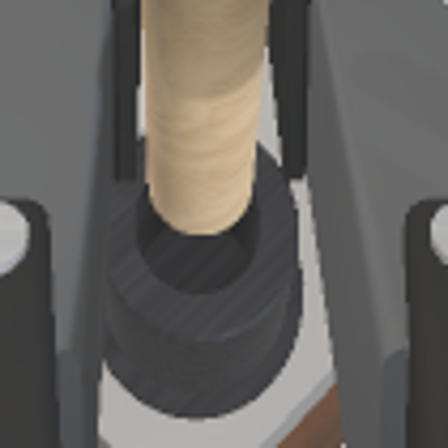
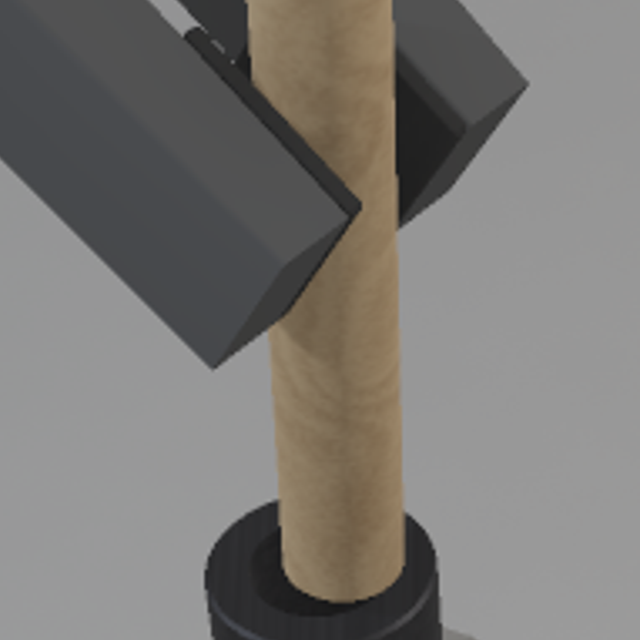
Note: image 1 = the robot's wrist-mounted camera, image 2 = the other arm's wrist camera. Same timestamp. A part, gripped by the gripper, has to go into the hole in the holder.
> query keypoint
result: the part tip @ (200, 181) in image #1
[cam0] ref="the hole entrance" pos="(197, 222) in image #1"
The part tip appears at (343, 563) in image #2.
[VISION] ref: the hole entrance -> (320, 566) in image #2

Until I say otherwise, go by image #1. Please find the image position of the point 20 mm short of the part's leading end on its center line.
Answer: (202, 96)

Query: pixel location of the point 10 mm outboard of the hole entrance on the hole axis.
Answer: (199, 189)

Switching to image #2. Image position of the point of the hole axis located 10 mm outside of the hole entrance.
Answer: (312, 484)

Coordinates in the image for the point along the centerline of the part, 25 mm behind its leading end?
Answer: (334, 351)

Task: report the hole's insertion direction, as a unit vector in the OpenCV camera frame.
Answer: [0.02, 0.71, 0.71]

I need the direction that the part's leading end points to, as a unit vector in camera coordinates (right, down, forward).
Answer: [-0.02, 0.69, 0.73]

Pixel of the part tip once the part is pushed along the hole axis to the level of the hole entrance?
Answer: (345, 582)

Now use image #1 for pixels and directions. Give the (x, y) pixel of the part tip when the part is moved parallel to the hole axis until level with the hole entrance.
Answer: (199, 189)

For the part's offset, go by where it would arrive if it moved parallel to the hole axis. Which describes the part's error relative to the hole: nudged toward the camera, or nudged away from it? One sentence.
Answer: It's nudged away from the camera.

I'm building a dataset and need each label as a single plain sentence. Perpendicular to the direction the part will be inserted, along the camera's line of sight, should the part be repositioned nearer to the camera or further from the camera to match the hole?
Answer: It should be repositioned nearer to the camera.

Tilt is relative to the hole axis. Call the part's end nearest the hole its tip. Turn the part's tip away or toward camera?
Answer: away

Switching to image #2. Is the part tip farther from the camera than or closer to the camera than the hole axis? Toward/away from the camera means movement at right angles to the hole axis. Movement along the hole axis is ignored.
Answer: Closer

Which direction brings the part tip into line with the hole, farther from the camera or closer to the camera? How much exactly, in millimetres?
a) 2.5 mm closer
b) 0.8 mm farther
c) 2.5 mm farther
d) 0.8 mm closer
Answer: c
